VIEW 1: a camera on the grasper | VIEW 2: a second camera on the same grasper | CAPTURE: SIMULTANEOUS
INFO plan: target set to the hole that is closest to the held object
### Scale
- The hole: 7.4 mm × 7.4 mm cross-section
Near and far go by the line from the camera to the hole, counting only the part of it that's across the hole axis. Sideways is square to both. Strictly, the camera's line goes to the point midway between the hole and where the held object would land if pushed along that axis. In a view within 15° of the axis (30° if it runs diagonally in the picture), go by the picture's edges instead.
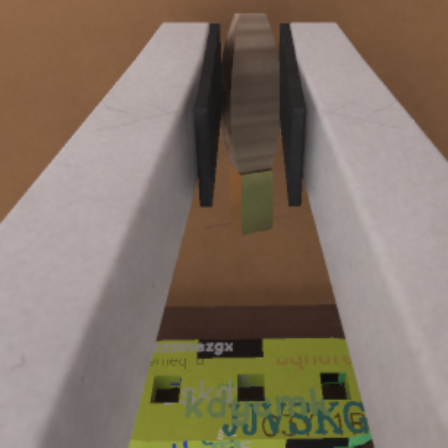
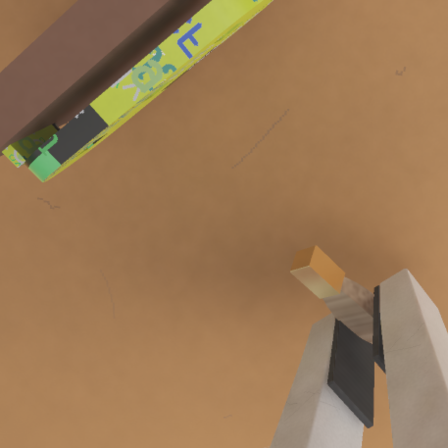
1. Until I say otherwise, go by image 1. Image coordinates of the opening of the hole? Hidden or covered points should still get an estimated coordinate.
(251, 387)
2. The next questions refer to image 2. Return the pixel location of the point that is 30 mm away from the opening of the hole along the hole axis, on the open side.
(240, 188)
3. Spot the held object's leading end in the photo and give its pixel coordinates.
(302, 258)
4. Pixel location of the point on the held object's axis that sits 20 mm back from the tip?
(346, 298)
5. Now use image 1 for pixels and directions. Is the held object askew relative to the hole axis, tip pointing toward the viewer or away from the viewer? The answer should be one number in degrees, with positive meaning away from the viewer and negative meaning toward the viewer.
-16
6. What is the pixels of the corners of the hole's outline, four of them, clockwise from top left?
(237, 374), (264, 373), (265, 401), (236, 401)
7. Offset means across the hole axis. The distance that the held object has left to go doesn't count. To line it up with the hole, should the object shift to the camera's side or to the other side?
the camera's side
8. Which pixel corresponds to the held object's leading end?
(250, 225)
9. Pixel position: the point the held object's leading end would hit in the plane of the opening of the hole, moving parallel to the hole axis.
(251, 379)
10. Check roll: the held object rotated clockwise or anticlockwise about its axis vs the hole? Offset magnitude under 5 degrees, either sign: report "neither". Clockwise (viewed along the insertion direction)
Anticlockwise
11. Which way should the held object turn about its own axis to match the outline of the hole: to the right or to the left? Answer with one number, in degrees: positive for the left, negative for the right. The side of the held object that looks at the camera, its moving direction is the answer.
23
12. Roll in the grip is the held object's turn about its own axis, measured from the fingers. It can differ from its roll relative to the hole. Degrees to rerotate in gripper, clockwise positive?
+23°
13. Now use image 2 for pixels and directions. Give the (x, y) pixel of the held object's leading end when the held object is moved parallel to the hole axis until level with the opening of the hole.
(160, 89)
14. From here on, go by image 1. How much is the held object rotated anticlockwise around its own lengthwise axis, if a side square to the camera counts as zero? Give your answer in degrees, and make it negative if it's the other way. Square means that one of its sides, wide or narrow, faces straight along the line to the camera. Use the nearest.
23
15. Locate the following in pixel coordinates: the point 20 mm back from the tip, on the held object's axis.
(250, 138)
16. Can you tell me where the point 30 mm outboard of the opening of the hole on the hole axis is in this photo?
(250, 311)
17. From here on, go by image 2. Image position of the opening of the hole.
(157, 91)
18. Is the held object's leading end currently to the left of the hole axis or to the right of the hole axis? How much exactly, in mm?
0.8 mm right
